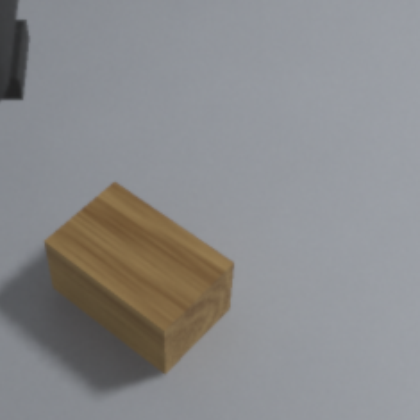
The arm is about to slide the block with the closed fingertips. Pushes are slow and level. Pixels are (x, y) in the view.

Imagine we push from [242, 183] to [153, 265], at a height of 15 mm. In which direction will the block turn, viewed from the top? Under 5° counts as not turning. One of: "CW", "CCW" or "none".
none
